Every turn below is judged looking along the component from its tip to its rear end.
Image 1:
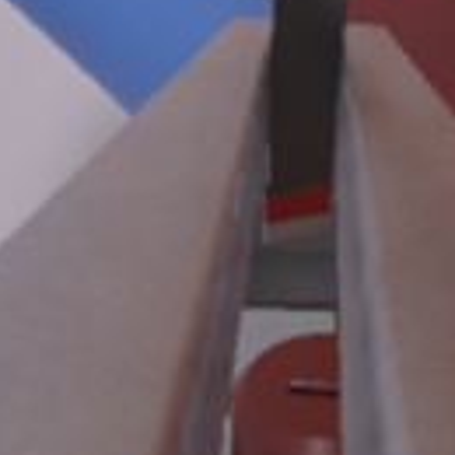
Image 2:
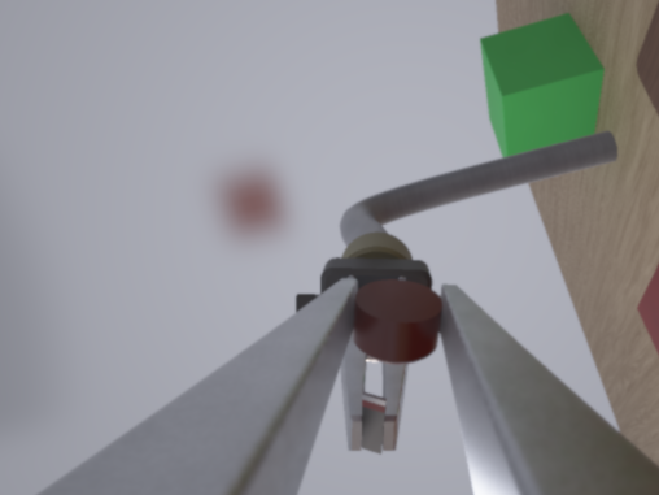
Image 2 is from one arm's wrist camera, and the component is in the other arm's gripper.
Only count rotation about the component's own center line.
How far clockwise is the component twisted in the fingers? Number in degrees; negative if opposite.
16.6
